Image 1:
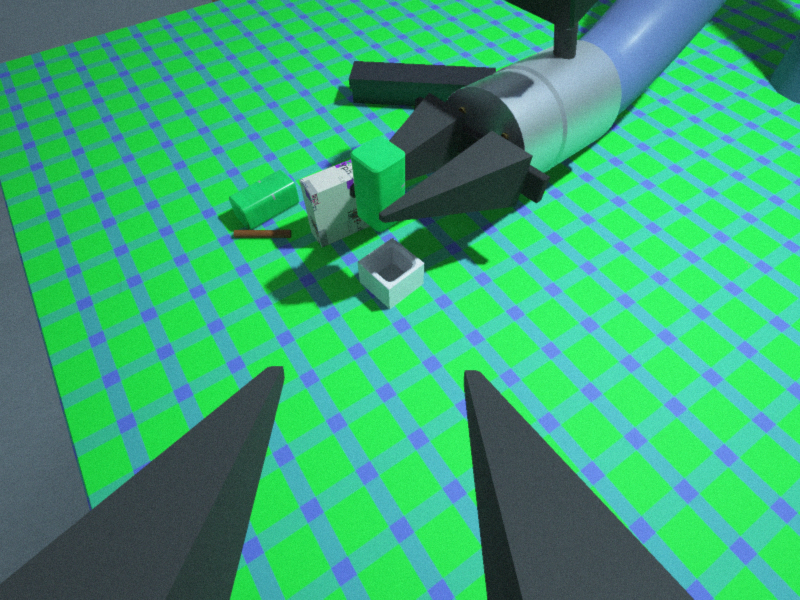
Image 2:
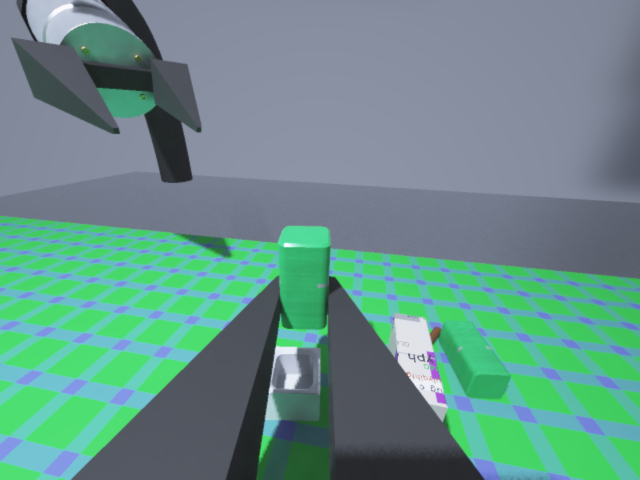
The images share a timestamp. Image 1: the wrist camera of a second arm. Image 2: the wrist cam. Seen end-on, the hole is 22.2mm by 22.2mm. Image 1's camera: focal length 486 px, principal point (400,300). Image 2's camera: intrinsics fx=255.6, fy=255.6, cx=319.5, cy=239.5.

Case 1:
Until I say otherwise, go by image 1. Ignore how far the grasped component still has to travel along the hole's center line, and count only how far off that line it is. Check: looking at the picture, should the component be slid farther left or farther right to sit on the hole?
Farther right

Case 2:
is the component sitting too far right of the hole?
no

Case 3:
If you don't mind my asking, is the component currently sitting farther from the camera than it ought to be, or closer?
farther
